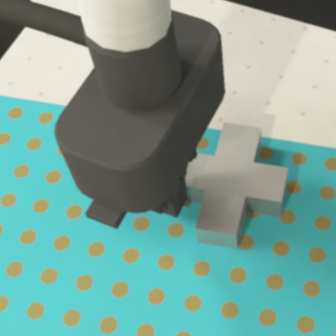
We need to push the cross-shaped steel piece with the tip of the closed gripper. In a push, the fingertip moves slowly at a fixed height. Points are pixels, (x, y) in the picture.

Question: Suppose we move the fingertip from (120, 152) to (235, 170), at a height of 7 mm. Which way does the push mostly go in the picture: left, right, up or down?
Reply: right

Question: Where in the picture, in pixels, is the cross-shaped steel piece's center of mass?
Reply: (230, 183)

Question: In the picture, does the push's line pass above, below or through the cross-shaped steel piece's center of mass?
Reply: Above it

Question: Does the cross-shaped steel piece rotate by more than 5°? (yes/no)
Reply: yes
